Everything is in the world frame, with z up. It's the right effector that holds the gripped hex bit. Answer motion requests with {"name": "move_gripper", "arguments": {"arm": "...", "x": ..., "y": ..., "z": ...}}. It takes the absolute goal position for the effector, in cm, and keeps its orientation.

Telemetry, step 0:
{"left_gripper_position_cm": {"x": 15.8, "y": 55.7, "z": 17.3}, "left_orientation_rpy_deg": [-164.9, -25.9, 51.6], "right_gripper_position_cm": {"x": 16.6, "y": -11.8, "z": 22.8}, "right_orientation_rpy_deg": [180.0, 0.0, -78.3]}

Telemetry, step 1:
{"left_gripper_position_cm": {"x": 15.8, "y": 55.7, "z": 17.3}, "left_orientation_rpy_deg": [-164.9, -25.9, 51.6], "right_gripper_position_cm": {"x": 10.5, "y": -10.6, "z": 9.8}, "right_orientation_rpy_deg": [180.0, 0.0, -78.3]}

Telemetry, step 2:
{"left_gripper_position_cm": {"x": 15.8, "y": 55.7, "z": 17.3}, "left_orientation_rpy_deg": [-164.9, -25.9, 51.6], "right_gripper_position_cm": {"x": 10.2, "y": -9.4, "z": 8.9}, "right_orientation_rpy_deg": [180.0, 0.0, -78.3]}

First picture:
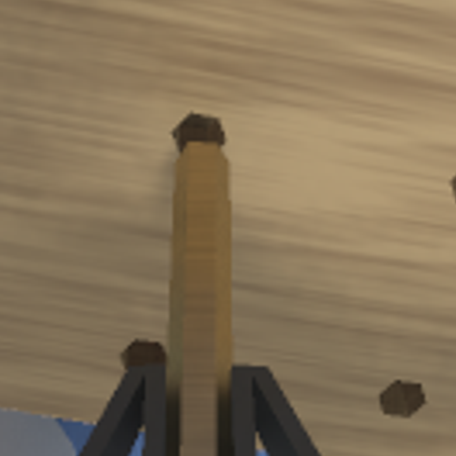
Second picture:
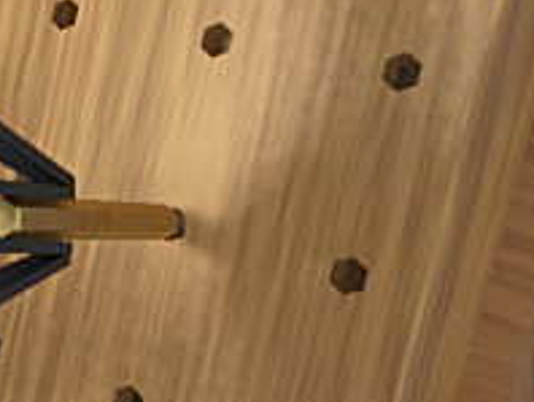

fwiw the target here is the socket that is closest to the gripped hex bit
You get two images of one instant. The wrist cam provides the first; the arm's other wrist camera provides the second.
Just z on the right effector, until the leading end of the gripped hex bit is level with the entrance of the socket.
{"name": "move_gripper", "arguments": {"arm": "right", "x": 10.2, "y": -9.4, "z": 8.5}}
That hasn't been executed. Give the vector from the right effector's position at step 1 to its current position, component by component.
{"x": -0.3, "y": 1.2, "z": -0.9}
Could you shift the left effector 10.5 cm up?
{"name": "move_gripper", "arguments": {"arm": "left", "x": 15.8, "y": 55.7, "z": 27.8}}
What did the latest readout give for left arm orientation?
[-164.9, -25.9, 51.6]
